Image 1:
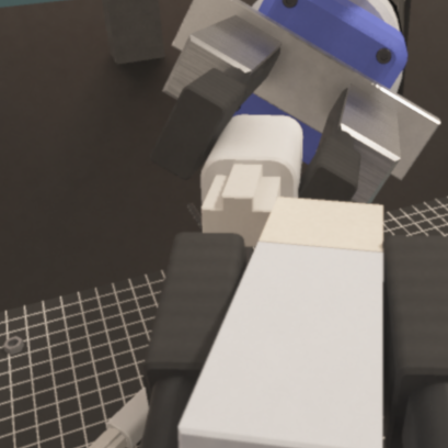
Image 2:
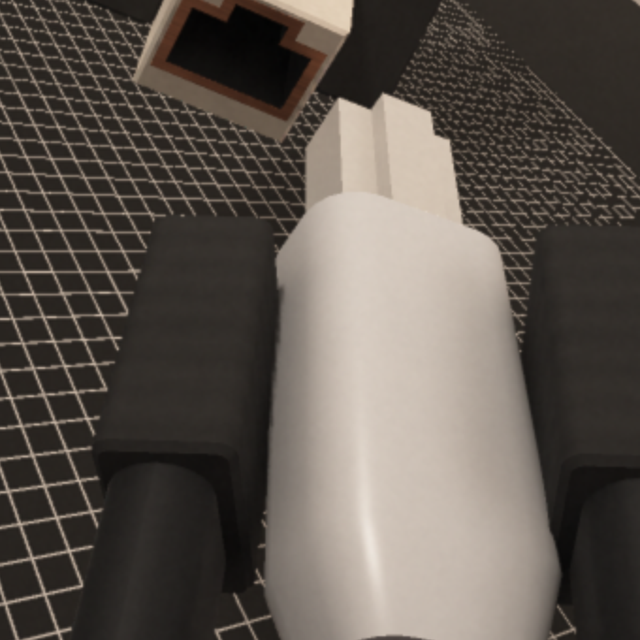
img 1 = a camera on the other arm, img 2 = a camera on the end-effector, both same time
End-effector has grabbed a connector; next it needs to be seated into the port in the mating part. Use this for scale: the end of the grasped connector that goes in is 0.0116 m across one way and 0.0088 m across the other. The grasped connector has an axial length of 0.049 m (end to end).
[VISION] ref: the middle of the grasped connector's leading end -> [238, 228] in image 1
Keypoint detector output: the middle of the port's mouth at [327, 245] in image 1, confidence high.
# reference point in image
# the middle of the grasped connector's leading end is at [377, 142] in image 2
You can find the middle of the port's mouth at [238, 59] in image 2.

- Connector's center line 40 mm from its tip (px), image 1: [261, 149]
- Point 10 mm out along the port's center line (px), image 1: [332, 220]
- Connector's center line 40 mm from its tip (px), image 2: [410, 545]
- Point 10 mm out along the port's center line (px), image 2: [222, 128]
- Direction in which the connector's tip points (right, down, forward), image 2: [-0.05, -0.63, 0.78]
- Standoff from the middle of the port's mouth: 3.4 mm
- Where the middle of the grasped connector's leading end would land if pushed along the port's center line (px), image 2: [378, 119]
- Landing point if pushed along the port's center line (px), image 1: [233, 237]
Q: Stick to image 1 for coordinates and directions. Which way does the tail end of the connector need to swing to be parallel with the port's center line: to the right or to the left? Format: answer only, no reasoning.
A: Right
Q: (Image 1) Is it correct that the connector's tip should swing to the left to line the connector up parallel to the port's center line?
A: Yes
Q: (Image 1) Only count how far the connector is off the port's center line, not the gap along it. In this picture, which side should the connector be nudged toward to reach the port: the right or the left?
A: It should be nudged toward the right.
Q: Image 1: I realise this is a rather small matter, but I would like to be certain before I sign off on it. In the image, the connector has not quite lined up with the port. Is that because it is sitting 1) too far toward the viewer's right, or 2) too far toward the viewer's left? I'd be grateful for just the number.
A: 2
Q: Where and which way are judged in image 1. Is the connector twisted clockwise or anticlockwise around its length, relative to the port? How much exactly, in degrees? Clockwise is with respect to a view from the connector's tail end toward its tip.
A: Clockwise, 1.2°
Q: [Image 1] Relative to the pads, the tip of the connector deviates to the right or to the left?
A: Right
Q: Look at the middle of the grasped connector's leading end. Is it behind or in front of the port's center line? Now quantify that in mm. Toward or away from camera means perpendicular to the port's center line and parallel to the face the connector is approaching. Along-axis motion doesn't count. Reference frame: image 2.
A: Behind, 4.7 mm
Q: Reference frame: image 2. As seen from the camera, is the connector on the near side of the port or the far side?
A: far
